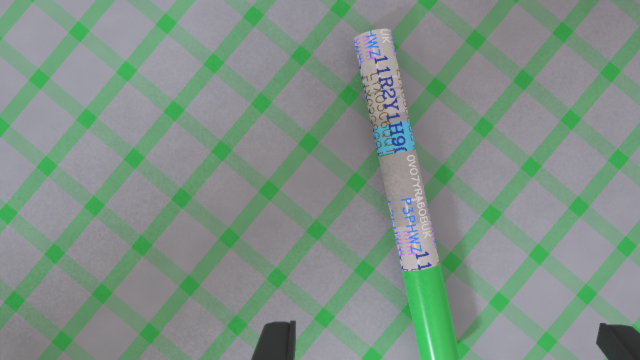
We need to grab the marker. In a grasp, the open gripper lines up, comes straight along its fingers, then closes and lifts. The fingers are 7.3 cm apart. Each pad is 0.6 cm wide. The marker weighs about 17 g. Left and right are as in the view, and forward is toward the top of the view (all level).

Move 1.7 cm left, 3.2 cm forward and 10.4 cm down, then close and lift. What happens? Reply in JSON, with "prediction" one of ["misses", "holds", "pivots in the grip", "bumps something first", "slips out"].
{"prediction": "holds"}

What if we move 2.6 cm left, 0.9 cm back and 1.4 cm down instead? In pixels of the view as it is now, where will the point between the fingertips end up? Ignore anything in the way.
[337, 350]

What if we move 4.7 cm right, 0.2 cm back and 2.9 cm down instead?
[583, 310]
